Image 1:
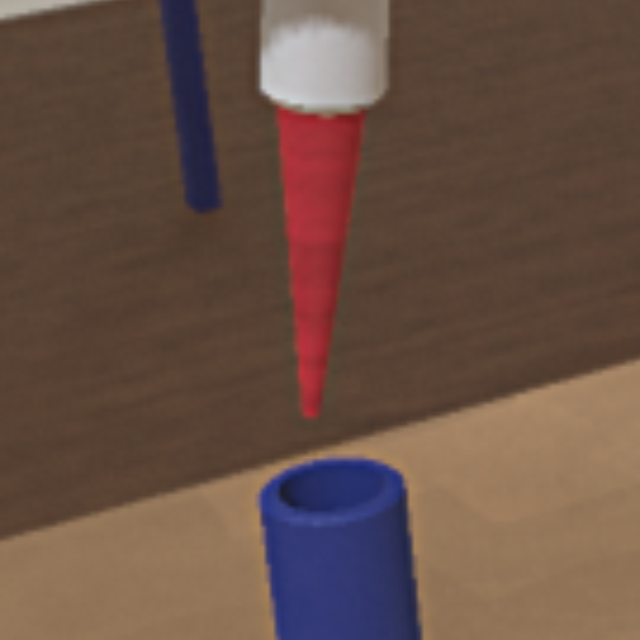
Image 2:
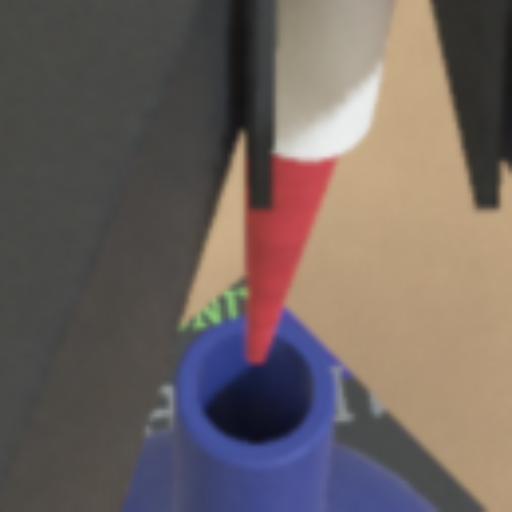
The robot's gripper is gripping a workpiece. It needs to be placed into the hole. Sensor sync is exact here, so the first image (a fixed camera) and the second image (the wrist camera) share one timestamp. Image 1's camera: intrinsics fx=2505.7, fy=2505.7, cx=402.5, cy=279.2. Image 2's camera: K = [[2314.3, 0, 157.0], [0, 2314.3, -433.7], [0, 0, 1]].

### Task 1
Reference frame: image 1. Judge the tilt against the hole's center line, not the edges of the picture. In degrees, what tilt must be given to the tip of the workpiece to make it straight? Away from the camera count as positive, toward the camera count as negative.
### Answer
-3°
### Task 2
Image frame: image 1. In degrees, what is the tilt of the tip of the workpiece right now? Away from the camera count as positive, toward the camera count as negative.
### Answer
+3°
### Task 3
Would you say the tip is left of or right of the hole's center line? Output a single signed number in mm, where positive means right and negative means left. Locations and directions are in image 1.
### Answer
-1.0
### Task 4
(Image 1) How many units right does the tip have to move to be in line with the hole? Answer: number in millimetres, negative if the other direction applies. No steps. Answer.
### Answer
+1.0
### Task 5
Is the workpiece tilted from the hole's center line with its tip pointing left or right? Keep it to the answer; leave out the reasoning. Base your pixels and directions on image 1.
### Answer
Left
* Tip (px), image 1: (311, 413)
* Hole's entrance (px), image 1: (331, 487)
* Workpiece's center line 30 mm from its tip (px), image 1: (323, 72)
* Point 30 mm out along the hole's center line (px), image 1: (292, 152)
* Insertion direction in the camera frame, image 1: [0.09, 0.93, 0.35]
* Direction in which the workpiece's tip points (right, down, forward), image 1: [-0.05, 0.92, 0.39]
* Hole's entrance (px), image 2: (255, 386)
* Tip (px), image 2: (255, 354)
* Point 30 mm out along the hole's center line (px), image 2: (267, 177)
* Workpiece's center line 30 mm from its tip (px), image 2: (302, 88)
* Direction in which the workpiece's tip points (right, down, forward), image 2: [-0.08, 0.80, 0.60]
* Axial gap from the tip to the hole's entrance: 7.0 mm
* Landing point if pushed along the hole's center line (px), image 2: (252, 398)
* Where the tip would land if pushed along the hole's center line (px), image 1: (320, 488)
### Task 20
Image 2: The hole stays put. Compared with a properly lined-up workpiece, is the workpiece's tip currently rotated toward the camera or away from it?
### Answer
The tip is rotated 7° toward the camera.
